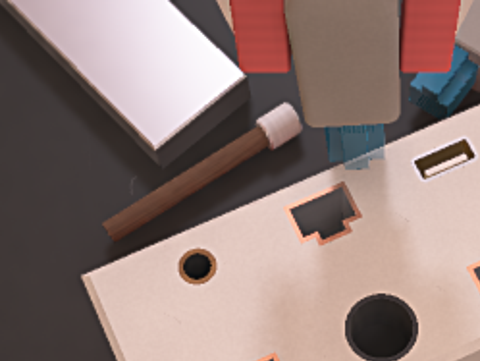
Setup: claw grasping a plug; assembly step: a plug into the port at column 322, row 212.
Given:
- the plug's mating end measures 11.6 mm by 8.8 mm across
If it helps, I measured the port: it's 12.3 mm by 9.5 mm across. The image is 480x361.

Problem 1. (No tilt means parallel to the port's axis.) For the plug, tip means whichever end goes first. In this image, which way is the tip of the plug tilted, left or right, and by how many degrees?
Right, 3 degrees
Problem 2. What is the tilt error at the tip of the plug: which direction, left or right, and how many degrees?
Right, 3°
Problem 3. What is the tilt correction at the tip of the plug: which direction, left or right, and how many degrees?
Left, 3°
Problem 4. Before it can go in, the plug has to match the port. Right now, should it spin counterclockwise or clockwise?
counterclockwise
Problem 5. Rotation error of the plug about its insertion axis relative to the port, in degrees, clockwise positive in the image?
+25
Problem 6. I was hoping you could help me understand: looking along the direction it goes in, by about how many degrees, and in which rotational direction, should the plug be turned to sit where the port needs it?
25° counterclockwise
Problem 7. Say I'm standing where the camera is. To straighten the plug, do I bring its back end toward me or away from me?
Toward
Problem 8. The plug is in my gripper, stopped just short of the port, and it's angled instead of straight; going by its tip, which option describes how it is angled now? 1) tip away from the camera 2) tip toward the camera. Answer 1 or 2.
2
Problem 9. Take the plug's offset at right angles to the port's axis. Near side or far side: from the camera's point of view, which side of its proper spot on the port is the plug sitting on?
Far side
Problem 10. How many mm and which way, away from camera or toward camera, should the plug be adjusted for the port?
13 mm toward the camera.
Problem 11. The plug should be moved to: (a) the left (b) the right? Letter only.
a
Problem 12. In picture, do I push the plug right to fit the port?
No
